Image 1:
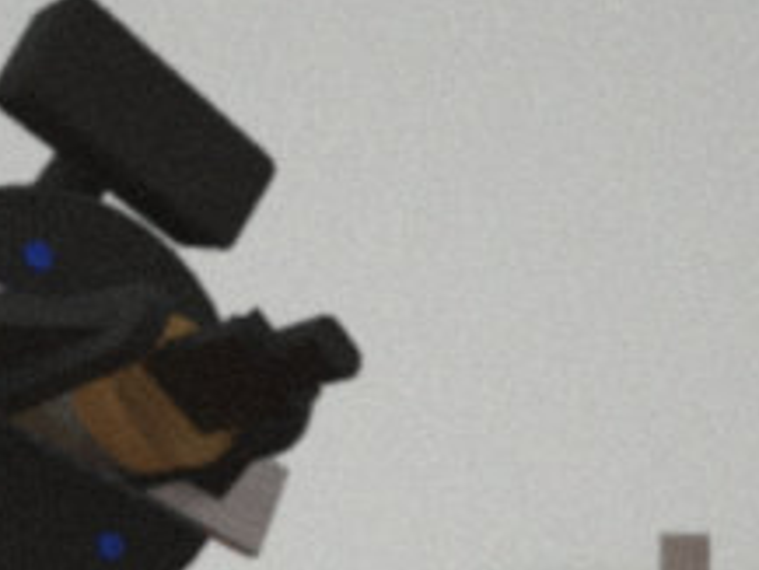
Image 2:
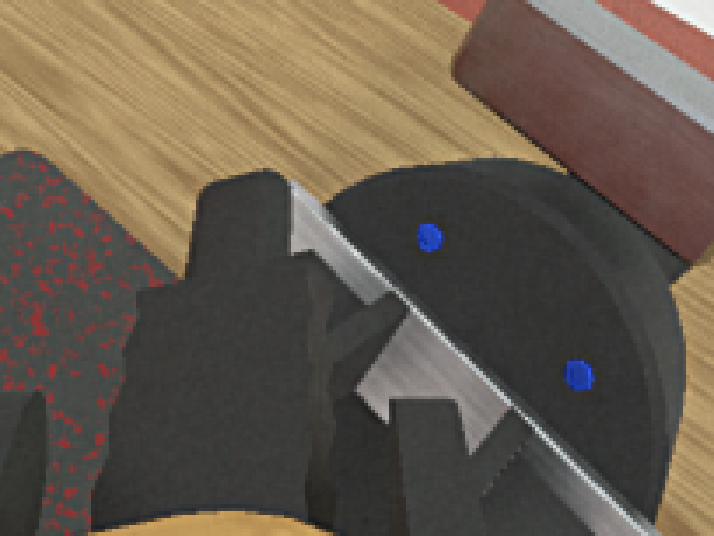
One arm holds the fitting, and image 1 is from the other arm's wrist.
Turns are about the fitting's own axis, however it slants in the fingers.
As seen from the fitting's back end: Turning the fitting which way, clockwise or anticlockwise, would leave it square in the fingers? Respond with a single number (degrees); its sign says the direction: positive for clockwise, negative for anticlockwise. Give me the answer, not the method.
18.6
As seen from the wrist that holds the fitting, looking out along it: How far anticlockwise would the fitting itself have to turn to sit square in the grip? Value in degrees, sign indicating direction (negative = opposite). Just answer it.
-18.6
